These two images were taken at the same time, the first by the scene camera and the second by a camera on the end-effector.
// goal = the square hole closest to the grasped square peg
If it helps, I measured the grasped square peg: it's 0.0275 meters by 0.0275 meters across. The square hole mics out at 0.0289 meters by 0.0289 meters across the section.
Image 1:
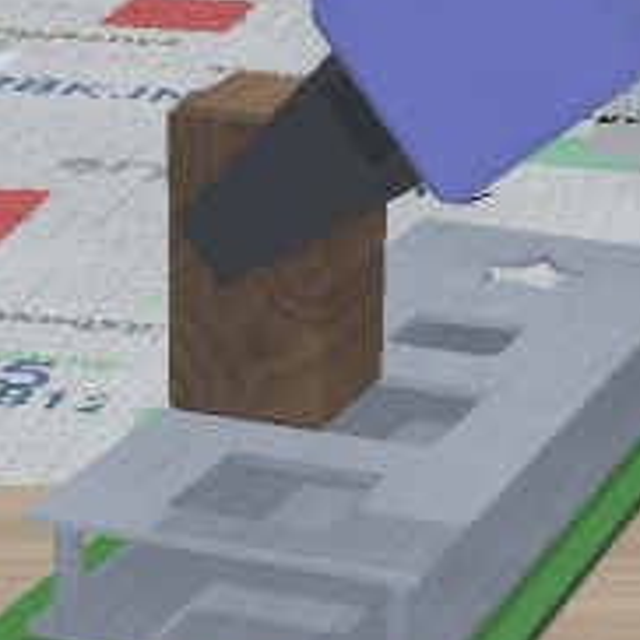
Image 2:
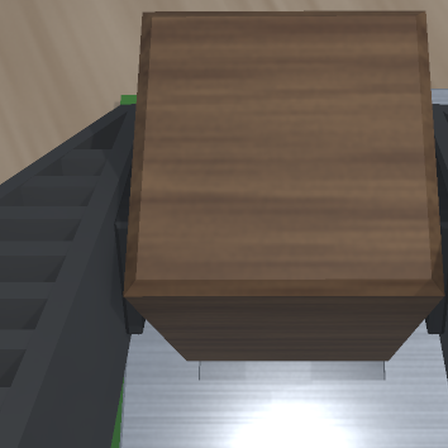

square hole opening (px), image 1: (277,490)
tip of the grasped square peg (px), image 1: (276,397)
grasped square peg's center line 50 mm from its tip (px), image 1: (280,104)
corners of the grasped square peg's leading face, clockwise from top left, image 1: (177,409), (236,364), (372,385), (318,431)
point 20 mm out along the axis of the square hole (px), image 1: (279,379)
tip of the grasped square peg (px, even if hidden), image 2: (287,263)
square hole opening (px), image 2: (291,286)
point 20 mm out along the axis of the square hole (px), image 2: (292,259)
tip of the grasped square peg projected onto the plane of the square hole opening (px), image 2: (287,285)
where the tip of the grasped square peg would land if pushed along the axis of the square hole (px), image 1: (274,491)

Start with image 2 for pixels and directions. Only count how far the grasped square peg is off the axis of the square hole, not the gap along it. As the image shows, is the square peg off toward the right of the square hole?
No

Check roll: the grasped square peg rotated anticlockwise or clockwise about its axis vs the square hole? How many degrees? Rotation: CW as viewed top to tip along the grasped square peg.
0.0°

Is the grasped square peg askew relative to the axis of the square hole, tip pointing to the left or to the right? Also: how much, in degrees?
right, 0.4°

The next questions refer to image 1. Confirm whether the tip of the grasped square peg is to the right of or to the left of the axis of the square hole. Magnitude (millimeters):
left, 0.4 mm
